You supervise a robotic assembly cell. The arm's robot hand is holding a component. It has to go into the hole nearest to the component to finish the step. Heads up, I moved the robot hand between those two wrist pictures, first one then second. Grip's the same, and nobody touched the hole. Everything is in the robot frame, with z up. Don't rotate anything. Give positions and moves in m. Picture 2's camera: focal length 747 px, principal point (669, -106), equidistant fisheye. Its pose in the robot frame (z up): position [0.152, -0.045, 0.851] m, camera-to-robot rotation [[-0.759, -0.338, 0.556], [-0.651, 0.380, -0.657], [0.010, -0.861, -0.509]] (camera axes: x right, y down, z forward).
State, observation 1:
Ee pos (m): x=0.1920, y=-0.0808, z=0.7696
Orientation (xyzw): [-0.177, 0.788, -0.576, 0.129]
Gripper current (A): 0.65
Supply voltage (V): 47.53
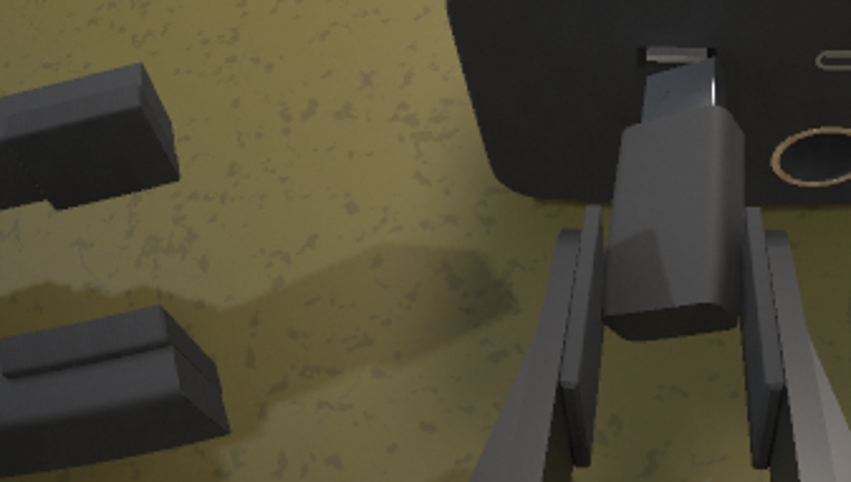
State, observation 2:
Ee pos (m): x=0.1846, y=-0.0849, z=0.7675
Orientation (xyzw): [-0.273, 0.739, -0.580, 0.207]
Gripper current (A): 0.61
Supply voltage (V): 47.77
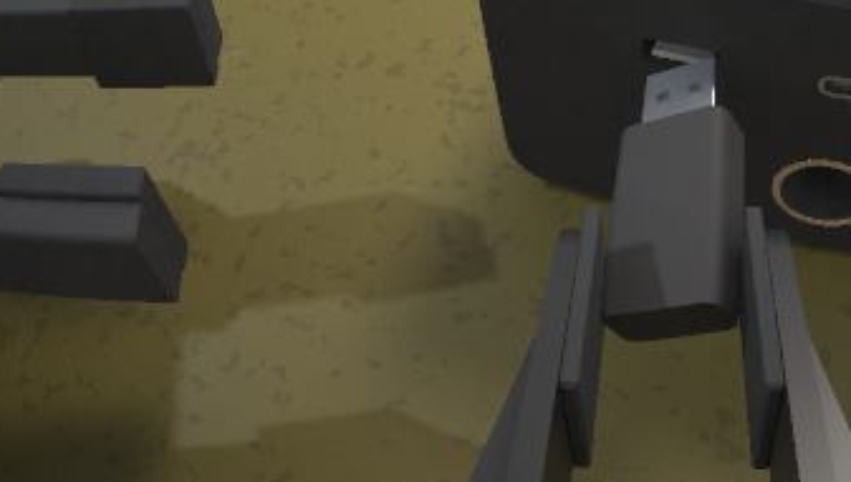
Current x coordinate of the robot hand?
0.1846 m
